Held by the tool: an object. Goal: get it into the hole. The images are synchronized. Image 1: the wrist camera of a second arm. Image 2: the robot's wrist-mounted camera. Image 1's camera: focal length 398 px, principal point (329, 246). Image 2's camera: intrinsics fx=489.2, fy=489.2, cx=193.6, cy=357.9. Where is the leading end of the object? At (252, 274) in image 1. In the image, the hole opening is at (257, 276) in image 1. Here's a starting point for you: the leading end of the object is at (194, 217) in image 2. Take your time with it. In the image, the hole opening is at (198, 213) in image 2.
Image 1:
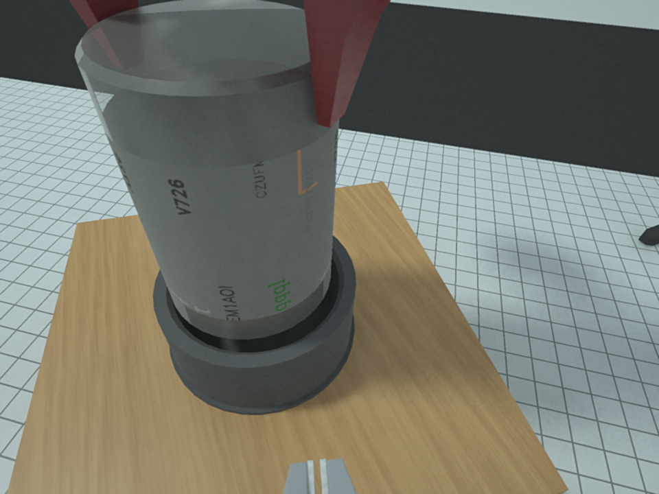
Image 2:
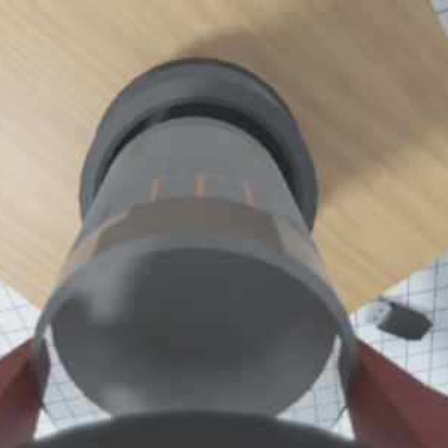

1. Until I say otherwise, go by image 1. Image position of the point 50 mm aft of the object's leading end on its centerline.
(237, 174)

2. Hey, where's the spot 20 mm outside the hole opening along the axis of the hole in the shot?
(252, 242)

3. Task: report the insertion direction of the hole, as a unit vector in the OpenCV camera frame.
[-0.03, 0.70, 0.71]

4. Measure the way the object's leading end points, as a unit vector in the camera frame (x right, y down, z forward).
[-0.03, 0.70, 0.71]

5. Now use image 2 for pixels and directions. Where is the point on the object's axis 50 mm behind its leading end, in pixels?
(194, 286)

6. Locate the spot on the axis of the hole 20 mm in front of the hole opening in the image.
(198, 235)

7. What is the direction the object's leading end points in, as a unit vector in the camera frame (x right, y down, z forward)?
[0.00, -0.60, 0.80]

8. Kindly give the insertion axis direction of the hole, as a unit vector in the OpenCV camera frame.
[0.00, -0.60, 0.80]

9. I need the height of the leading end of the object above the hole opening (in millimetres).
2 mm

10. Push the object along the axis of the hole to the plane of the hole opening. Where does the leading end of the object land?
(194, 215)

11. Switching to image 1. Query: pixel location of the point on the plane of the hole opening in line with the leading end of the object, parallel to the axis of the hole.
(253, 276)

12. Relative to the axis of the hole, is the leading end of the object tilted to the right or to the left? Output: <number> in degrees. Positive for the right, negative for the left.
0

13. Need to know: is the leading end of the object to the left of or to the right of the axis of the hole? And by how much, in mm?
Left, 2 mm
